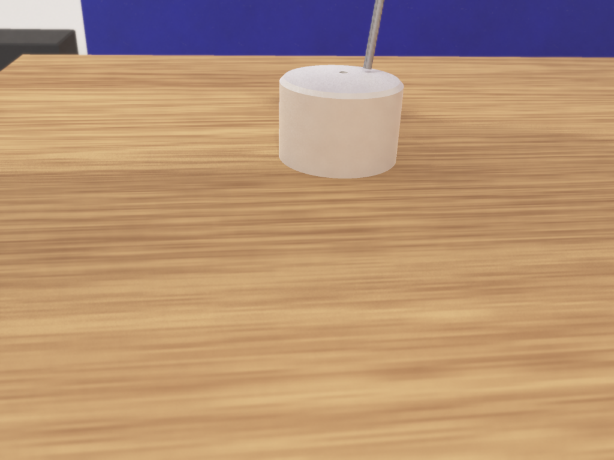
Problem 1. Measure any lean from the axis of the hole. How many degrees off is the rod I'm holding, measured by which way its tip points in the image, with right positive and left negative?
-6°
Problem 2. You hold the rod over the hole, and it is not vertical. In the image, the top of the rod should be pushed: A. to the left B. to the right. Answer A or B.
A
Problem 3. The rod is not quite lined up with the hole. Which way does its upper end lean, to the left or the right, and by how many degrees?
To the right, 6°
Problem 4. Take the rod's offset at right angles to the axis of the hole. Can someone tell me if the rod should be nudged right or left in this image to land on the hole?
It should be nudged left.
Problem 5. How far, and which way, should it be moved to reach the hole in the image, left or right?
11.0 mm left
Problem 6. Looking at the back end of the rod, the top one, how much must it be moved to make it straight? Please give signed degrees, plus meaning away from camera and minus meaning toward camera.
-12°
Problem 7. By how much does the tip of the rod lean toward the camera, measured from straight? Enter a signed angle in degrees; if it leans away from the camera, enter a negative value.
12°
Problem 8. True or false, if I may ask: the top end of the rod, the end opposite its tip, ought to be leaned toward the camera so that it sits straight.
True
